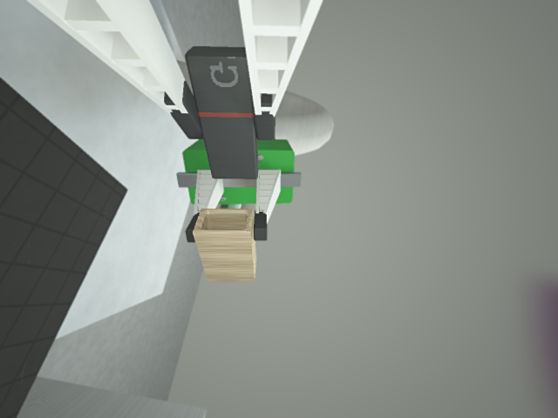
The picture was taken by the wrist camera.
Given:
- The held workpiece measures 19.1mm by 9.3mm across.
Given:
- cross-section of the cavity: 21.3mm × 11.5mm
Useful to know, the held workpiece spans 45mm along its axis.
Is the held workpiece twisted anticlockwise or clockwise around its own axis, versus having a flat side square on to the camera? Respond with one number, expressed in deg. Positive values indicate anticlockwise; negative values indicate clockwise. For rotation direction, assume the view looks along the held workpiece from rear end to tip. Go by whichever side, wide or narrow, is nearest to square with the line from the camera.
-11
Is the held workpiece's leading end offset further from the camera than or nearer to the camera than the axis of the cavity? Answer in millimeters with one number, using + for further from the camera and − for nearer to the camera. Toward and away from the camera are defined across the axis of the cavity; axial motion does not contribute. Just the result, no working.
0.8
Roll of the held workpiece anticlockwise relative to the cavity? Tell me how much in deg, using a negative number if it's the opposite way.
0
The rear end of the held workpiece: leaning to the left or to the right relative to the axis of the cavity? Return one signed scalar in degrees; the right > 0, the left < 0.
-1
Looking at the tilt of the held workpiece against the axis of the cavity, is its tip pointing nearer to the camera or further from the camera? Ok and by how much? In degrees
Further, 4°
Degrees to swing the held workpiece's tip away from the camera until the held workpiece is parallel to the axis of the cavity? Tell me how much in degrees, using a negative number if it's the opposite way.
-4
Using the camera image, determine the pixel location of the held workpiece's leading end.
(236, 173)
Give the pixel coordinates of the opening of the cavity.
(224, 219)
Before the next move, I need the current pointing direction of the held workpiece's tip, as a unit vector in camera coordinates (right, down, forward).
[-0.02, 0.71, 0.71]
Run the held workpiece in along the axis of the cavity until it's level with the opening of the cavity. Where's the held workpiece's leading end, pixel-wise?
(240, 215)
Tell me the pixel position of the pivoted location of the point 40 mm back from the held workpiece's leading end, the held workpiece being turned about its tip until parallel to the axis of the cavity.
(224, 66)
